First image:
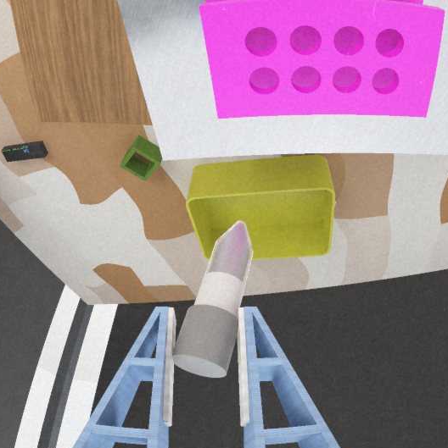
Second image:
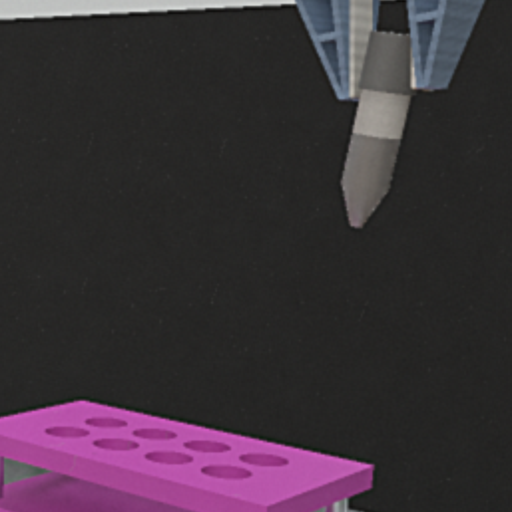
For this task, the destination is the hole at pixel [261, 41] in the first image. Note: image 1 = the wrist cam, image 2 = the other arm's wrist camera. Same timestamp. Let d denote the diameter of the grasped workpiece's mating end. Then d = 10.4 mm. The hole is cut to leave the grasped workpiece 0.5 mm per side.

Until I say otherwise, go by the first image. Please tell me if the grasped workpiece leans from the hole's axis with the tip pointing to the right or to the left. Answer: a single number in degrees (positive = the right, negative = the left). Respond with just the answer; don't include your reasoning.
10
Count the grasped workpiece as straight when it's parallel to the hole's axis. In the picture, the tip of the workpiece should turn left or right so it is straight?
left
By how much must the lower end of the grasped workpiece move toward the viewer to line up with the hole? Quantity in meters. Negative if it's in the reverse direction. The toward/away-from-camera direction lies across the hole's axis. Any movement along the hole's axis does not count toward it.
0.0343
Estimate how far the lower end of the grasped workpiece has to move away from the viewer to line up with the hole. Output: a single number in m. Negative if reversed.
-0.0343
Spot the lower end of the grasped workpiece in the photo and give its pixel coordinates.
[241, 223]
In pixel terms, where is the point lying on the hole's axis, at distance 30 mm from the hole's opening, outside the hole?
[264, 73]
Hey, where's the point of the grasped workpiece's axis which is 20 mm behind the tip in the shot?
[224, 281]
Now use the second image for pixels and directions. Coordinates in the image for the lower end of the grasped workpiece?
[355, 225]
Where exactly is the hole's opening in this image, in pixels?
[226, 472]
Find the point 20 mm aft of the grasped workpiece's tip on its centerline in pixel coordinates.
[375, 139]
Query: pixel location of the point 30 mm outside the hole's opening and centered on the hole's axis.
[235, 340]
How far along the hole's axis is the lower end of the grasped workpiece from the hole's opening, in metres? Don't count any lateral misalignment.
0.0547 m
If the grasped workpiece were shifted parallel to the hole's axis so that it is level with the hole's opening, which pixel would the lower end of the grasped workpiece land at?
[335, 454]
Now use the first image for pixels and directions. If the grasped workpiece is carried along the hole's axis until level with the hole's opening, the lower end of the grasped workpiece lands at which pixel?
[245, 122]
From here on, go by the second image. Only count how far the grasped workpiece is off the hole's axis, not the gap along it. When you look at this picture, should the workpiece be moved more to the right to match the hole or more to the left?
left
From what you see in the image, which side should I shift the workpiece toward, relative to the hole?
The left
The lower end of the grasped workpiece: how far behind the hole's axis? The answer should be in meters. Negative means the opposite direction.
0.0252
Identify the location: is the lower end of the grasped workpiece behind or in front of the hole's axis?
Behind
